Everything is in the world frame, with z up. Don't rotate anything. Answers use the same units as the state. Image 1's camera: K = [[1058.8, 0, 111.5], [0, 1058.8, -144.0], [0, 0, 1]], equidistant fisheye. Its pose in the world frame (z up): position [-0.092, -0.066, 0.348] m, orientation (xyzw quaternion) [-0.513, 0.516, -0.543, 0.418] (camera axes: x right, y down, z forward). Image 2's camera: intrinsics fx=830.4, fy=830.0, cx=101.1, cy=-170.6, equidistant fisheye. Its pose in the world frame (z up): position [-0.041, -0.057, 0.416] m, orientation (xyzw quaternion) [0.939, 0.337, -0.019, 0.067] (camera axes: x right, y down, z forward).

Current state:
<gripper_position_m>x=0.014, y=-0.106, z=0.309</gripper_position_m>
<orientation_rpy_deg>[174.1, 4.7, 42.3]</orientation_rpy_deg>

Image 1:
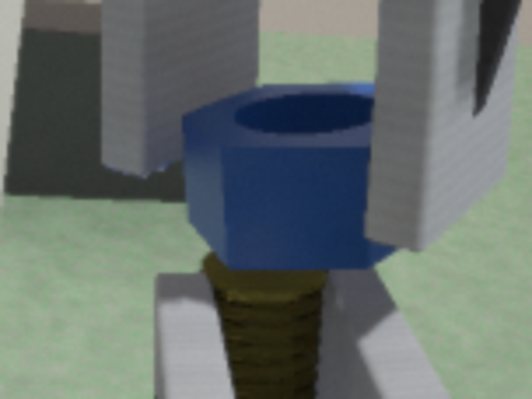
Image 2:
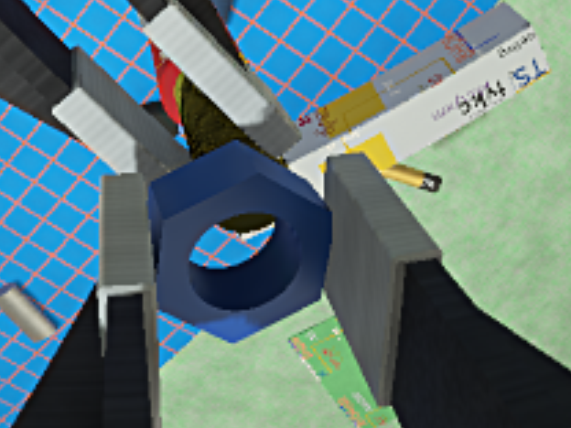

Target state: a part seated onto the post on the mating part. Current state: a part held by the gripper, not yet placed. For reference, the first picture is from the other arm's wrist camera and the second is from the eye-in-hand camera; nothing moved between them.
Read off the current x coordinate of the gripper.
0.014
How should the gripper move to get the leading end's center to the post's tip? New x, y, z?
x=0.016, y=-0.102, z=0.303
